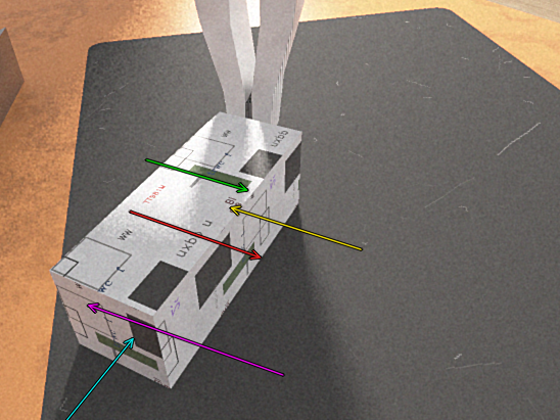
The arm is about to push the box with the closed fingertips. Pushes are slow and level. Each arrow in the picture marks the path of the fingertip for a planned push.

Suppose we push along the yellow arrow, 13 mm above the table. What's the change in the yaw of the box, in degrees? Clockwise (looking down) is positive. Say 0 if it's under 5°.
-27
